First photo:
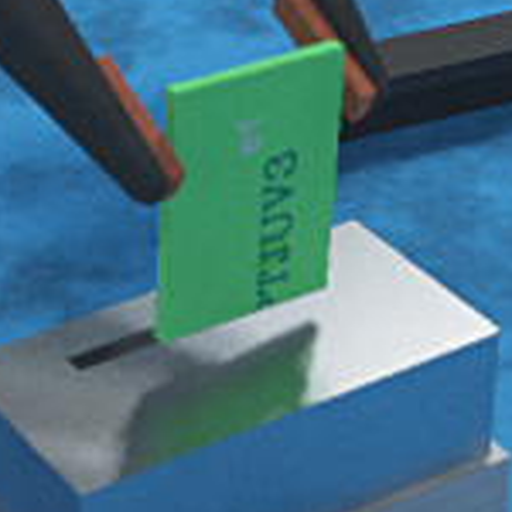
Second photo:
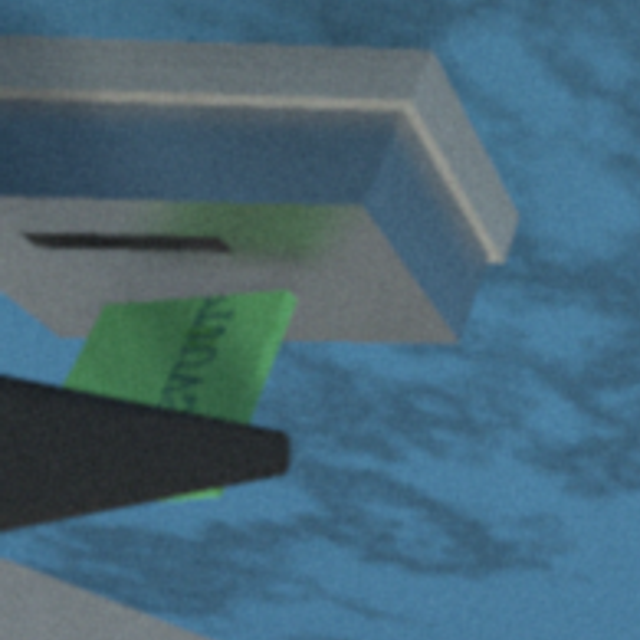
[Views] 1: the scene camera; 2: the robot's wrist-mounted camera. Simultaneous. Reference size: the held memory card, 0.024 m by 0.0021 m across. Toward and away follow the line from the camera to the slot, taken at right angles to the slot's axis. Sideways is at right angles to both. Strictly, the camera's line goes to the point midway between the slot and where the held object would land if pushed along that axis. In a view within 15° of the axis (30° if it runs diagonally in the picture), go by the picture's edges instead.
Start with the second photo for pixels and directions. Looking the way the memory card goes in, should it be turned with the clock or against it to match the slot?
With it
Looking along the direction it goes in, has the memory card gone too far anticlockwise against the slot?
Yes
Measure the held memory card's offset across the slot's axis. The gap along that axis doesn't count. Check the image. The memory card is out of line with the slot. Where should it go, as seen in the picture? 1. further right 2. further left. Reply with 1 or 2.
2
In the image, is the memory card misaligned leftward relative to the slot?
No
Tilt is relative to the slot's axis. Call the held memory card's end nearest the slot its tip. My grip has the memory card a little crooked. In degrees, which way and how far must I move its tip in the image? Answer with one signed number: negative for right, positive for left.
-2°
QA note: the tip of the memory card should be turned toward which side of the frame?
Right
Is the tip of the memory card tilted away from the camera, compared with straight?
Yes
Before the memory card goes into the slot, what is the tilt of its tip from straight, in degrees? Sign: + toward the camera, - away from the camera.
-4°
